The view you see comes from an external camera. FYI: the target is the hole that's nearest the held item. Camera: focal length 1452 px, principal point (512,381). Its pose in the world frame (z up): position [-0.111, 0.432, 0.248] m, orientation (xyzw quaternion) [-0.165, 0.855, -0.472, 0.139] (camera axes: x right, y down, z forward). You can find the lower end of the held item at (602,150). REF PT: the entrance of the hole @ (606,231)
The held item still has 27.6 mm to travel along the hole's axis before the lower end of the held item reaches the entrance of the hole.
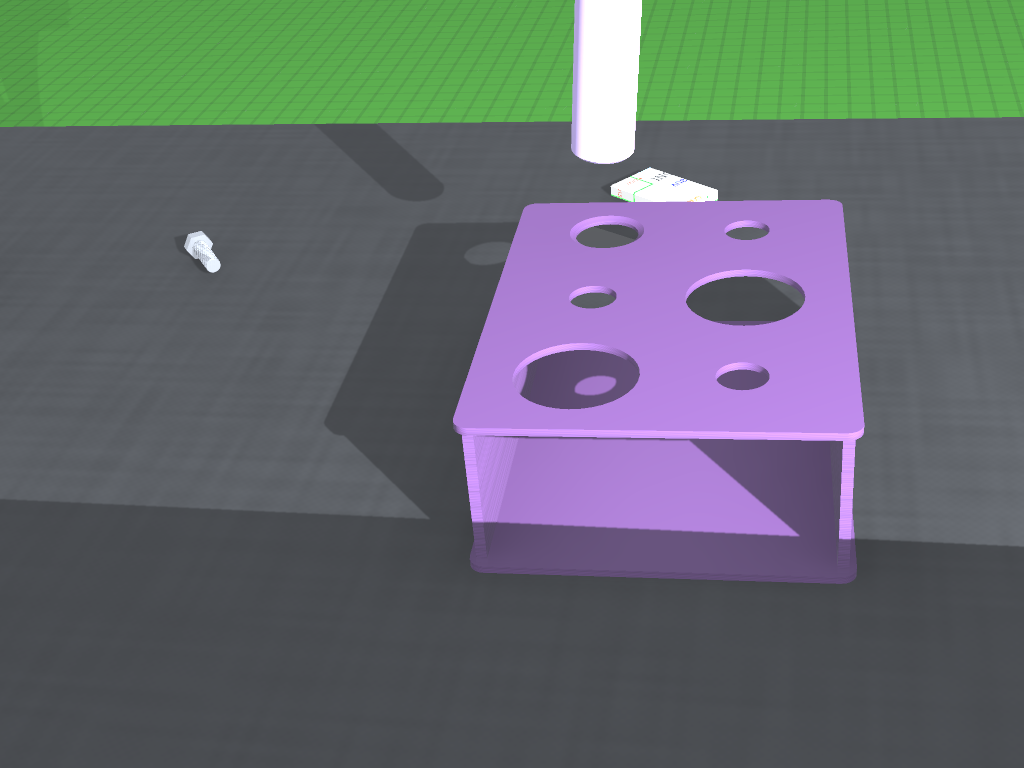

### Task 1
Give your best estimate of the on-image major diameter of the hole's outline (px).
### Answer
63
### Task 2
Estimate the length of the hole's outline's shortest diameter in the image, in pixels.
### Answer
27
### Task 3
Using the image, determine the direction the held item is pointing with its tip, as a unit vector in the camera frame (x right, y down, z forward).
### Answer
[0.00, 0.81, 0.58]
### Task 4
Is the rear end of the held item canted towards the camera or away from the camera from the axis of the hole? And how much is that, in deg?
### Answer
4 deg towards
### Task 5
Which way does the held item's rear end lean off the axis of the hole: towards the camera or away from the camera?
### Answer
towards
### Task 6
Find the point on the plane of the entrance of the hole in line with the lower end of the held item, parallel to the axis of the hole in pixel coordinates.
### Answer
(606,231)
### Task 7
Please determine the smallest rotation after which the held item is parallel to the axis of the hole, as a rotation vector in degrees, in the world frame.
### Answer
[2, 6, 0]
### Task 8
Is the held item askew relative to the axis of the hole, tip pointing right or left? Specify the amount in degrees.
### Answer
5 deg left
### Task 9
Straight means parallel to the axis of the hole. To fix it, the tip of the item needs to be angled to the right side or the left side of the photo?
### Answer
It needs to be angled to the right side.
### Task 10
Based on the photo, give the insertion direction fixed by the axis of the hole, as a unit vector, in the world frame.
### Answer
[0.00, 0.00, -1.00]
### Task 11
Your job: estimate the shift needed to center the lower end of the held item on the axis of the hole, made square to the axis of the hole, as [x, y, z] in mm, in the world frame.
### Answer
[0.1, -0.3, 0.0]
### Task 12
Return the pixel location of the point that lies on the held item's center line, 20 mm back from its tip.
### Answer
(604,90)
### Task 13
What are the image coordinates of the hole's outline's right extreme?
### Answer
(638,229)
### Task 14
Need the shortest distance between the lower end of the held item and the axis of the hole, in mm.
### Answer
0.3
